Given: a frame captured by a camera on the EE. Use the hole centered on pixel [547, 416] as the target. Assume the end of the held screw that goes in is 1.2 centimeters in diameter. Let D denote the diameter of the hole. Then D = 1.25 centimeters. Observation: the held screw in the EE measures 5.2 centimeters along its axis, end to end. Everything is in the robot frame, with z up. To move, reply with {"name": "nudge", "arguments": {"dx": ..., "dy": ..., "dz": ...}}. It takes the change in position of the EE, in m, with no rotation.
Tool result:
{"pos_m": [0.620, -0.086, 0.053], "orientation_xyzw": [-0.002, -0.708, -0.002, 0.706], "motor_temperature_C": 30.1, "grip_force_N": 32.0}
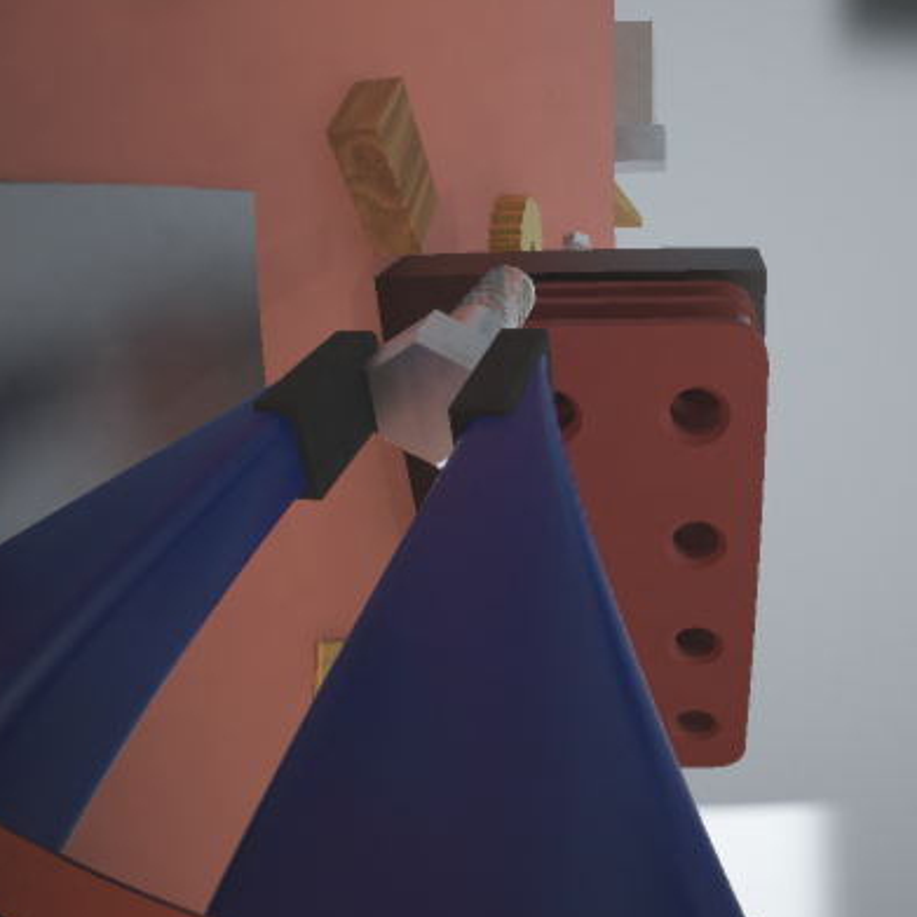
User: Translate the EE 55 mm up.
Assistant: {"name": "nudge", "arguments": {"dx": 0.000, "dy": 0.000, "dz": 0.055}}
